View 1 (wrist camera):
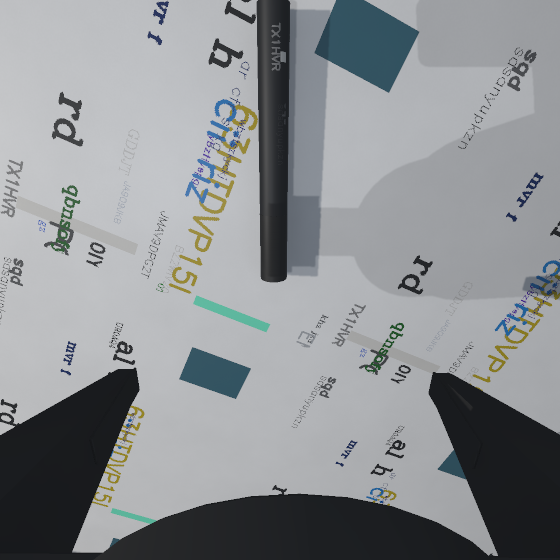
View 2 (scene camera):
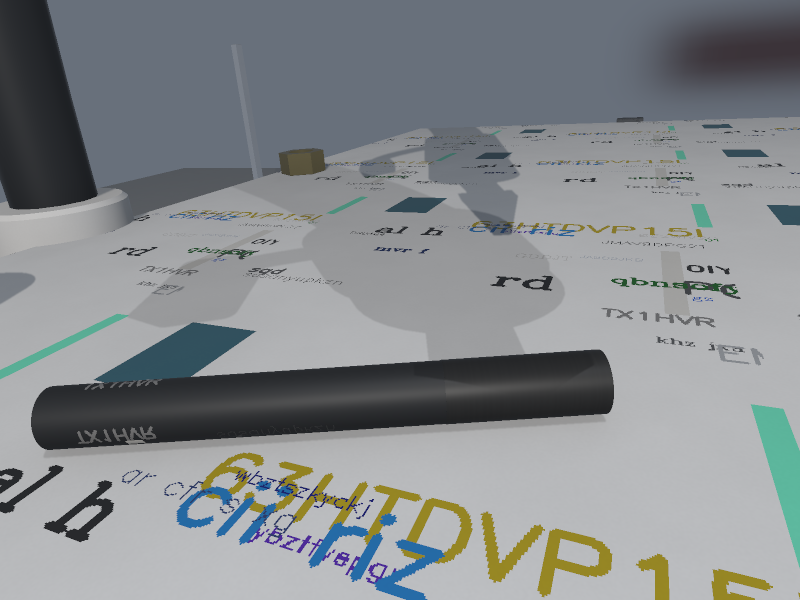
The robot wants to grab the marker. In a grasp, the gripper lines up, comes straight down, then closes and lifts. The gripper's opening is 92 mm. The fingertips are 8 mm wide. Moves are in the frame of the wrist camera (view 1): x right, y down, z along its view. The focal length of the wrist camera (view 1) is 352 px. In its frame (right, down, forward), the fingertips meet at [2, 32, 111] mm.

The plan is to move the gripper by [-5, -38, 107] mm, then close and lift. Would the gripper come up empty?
No.

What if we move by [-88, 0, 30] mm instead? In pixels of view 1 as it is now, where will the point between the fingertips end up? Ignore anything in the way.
[63, 359]

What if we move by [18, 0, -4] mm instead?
[343, 384]

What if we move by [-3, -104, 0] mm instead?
[275, 49]

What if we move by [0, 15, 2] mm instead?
[284, 425]
